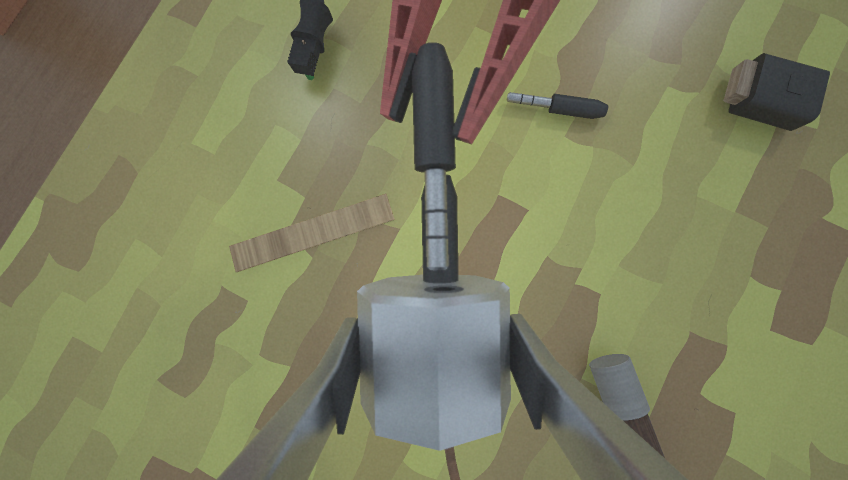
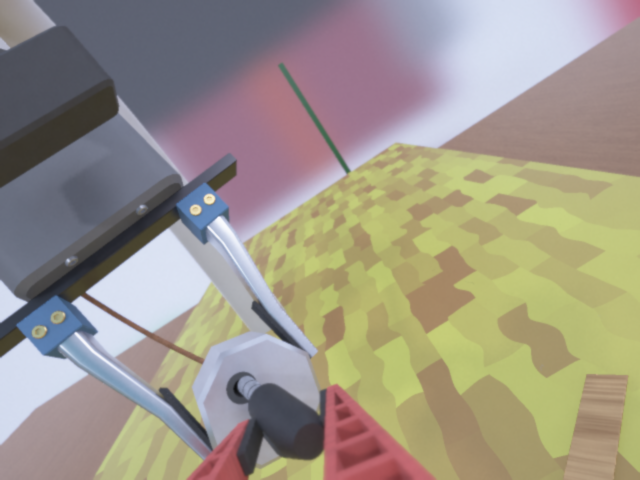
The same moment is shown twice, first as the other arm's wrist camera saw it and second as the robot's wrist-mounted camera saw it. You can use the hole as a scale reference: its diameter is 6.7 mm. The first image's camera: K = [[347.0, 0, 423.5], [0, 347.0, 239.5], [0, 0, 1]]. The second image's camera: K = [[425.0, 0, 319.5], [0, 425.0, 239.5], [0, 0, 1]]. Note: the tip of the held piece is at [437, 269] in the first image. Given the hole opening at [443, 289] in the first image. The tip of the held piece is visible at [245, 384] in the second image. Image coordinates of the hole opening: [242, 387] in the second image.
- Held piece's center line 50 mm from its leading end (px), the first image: [433, 101]
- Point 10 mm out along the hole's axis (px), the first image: [443, 255]
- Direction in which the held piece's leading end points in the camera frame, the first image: [0.03, 1.00, -0.03]
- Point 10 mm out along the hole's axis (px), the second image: [246, 392]
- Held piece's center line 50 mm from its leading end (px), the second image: [288, 422]
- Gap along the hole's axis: 6.0 mm
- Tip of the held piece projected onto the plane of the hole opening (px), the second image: [243, 382]
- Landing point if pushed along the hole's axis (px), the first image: [438, 290]
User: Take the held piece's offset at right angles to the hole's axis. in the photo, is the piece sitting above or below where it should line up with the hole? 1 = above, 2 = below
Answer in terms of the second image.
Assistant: 1
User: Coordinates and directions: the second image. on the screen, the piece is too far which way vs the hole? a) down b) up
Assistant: b
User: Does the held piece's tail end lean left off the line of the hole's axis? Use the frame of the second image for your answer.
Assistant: No
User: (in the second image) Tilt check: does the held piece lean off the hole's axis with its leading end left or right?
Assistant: Left
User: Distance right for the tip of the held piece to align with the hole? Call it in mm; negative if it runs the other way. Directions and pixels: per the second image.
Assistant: -0.4
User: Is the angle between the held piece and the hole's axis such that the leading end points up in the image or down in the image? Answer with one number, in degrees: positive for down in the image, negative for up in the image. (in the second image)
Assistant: -3
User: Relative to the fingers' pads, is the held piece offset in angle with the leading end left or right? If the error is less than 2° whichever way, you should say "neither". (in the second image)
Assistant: Left
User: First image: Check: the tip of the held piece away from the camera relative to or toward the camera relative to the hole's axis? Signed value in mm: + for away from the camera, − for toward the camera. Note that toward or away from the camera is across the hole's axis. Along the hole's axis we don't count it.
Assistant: -1.3
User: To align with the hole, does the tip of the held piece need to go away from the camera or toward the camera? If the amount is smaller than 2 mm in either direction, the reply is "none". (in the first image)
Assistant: none
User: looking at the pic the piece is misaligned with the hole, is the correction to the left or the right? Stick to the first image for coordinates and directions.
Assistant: to the right
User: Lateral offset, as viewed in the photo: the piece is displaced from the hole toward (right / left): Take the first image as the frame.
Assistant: Left
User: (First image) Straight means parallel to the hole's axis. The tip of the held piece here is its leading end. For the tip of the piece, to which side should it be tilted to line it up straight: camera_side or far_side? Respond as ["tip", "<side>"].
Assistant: ["tip", "far_side"]
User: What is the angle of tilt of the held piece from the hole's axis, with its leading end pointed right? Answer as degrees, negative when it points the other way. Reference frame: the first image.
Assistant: 0
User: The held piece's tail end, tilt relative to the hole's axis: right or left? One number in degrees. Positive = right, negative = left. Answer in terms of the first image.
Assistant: 0
